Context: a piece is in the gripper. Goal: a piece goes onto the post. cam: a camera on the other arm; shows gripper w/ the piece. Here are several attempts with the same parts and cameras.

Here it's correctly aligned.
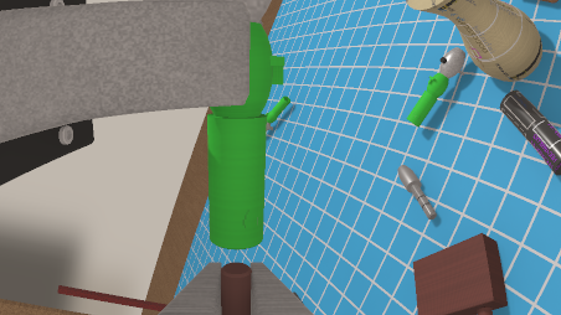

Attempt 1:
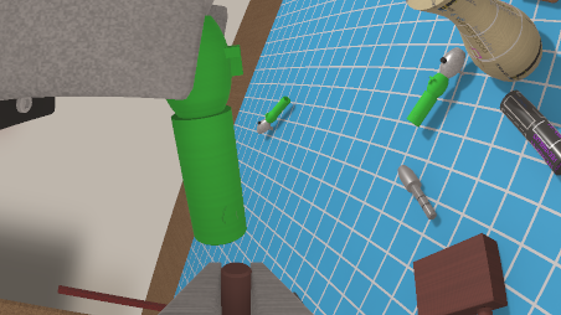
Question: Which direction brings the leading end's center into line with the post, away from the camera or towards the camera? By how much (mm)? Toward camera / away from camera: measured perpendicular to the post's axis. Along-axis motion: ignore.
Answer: Towards, 0.7 mm
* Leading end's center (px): [220, 232]
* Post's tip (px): [236, 268]
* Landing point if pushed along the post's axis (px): [221, 266]

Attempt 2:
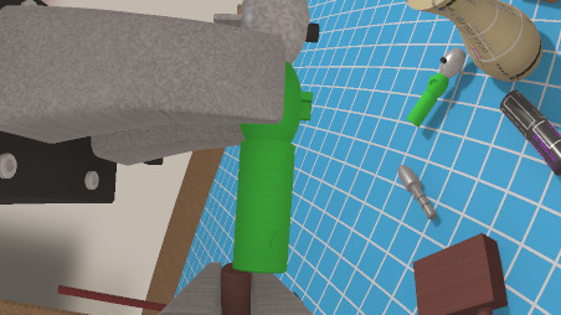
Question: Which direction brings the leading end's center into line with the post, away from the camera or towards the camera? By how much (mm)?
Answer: Away, 4.5 mm
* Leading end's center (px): [259, 270]
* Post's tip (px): [236, 268]
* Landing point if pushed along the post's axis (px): [259, 279]

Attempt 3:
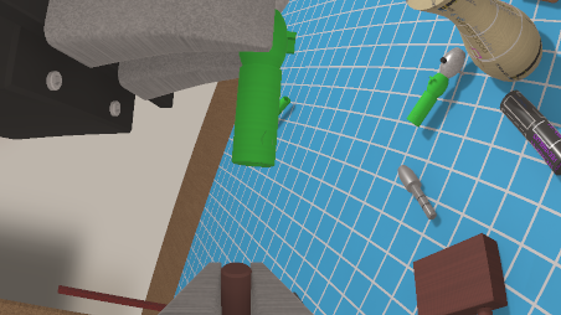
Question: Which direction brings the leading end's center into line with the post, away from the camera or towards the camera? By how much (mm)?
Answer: Towards, 24.2 mm
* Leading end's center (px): [253, 164]
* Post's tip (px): [236, 268]
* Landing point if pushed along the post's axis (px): [251, 224]

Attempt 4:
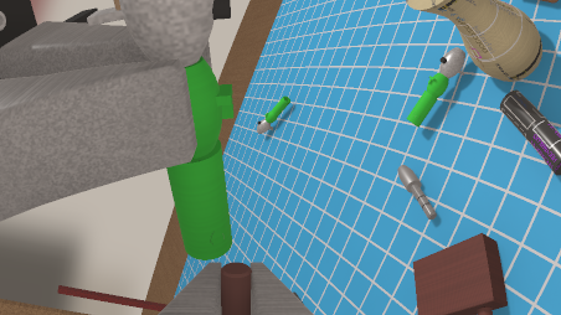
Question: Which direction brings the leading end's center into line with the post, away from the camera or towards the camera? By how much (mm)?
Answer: Towards, 7.4 mm
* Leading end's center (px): [208, 243]
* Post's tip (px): [236, 268]
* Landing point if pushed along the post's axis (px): [208, 253]

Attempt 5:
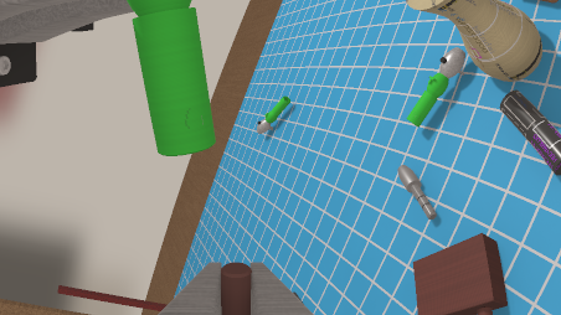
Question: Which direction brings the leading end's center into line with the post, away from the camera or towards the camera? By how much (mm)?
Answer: Away, 1.0 mm
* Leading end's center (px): [186, 147]
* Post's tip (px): [236, 268]
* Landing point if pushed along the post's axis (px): [192, 271]

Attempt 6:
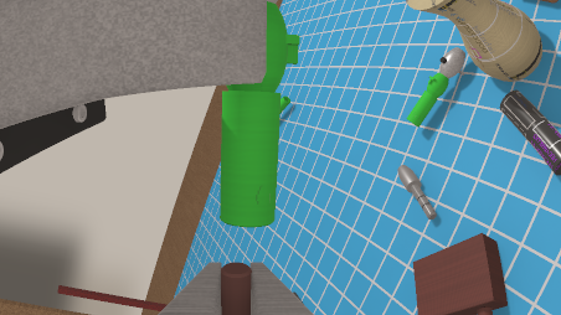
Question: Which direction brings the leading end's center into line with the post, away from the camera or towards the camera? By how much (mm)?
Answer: Away, 0.4 mm
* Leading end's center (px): [247, 220]
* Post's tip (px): [236, 268]
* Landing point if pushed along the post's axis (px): [246, 269]

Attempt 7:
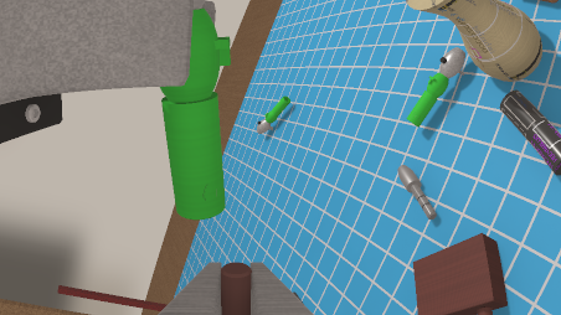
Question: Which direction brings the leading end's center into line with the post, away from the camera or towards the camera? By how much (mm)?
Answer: Towards, 8.8 mm
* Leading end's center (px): [201, 208]
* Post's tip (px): [236, 268]
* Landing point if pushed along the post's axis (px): [202, 250]
